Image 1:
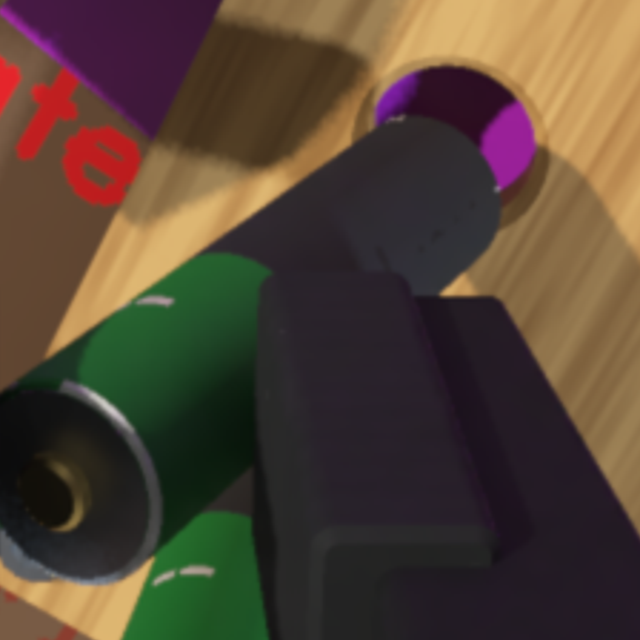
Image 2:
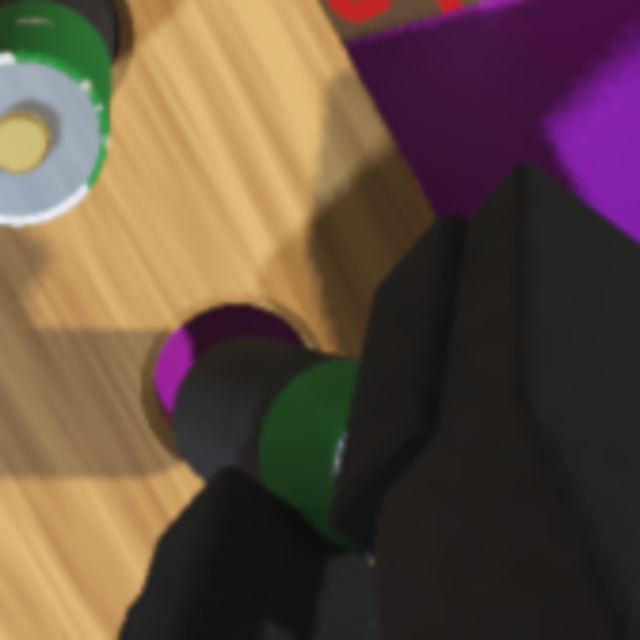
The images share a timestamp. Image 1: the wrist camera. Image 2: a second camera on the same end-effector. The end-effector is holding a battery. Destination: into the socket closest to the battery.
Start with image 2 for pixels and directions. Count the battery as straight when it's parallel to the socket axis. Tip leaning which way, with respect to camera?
Away from the camera.

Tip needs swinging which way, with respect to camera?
Toward the camera.

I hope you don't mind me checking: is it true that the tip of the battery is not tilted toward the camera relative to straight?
Yes

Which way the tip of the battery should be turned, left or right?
It should be turned to the right.

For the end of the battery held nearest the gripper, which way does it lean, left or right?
right

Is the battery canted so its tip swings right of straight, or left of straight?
Left
